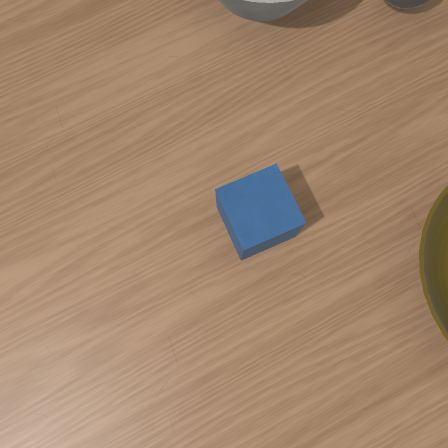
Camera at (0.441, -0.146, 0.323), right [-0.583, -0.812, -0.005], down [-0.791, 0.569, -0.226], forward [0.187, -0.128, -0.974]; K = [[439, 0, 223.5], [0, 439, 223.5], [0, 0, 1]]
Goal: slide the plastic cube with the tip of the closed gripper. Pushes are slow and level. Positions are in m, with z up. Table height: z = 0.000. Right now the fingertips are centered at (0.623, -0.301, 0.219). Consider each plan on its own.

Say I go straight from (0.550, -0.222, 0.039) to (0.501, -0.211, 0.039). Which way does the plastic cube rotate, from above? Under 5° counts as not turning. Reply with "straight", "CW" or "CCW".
straight

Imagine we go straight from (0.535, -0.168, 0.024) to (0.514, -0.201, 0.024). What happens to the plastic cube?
It slides, and turns clockwise by about 20° (seen from above).

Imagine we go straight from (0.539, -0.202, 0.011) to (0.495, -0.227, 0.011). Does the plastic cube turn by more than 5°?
Yes

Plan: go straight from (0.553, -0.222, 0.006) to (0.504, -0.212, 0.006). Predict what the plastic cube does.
It slides along with almost no turn.

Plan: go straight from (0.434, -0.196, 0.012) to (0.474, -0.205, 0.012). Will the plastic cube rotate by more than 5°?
No

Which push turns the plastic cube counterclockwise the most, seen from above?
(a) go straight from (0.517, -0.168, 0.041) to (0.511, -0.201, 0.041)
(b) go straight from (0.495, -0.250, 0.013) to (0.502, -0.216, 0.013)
(b)

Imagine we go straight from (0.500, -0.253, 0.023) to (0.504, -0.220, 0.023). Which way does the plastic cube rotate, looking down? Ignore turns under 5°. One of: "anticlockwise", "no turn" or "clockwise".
anticlockwise

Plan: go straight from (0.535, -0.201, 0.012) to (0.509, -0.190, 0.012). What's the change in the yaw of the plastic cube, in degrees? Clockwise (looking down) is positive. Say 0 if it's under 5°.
-33

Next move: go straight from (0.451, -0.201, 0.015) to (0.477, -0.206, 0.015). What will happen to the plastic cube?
It slides along with almost no turn.
